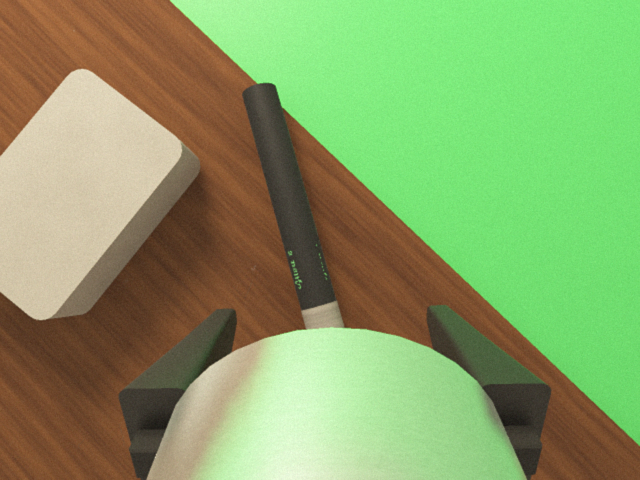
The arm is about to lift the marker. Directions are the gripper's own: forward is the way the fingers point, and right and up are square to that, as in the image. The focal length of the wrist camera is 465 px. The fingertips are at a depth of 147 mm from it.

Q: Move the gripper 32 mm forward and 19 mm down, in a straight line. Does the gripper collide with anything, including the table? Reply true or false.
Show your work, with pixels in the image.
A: Path of the gripper's tip: (331, 314) to (331, 308)
Height above the table: 63 mm to 26 mm
Nothing is in the way.
Answer: false

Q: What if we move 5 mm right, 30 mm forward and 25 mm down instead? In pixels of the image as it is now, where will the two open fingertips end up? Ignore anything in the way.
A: (267, 326) and (419, 324)
